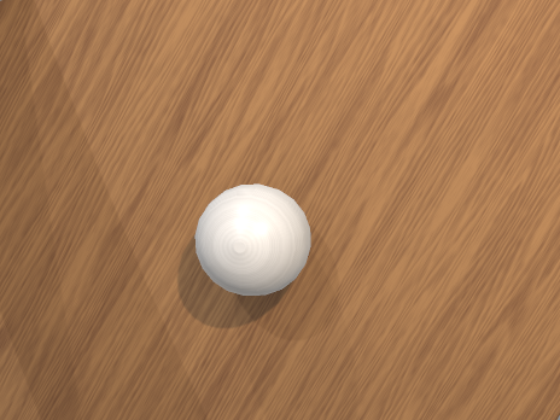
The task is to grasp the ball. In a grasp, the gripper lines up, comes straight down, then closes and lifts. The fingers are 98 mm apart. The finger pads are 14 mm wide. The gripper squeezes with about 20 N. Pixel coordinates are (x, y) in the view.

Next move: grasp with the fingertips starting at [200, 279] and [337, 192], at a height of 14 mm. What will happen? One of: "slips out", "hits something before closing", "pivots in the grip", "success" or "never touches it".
success
